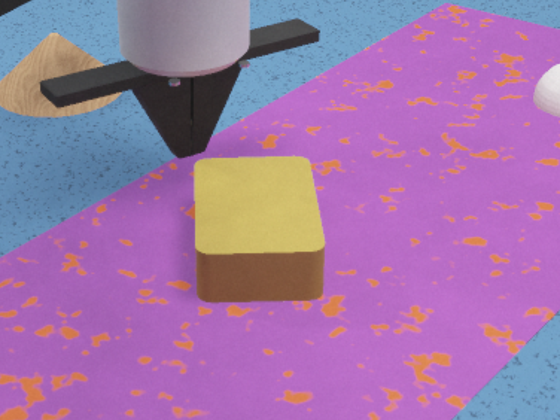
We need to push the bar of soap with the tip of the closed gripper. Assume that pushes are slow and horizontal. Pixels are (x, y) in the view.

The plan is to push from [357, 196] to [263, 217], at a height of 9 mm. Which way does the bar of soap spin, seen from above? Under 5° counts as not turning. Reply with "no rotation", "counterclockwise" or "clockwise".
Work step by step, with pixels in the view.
In the view, it goes mostly left.
The center of mass is at [255, 225]. Projected to the push's height, it's at [255, 230].
The push's line passes above the center of mass.
Pushing left, above the center of mass, turns it counterclockwise.
Answer: counterclockwise
